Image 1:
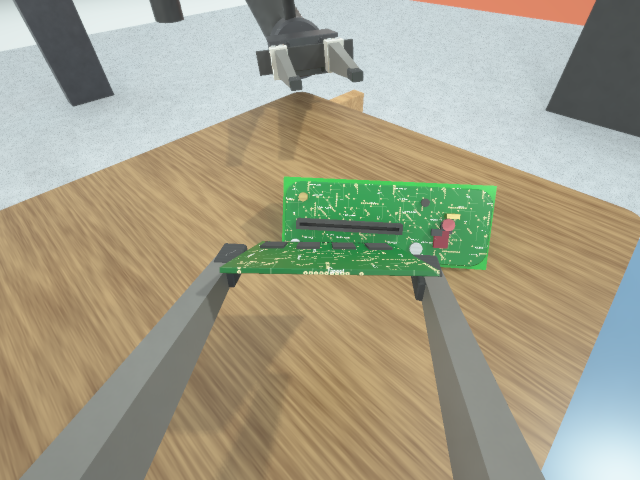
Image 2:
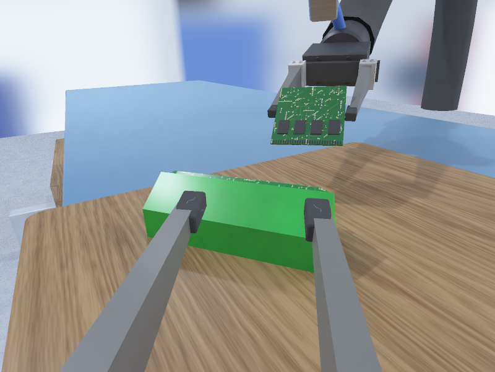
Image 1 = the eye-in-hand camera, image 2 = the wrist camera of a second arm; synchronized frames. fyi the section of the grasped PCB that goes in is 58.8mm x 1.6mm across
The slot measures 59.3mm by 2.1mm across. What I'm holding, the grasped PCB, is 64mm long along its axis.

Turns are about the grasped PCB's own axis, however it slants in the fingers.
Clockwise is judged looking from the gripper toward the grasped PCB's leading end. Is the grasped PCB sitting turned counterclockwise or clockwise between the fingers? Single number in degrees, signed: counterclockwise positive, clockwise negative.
1.9
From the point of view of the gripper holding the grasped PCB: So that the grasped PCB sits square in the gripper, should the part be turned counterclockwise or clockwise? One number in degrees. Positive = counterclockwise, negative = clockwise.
-1.9
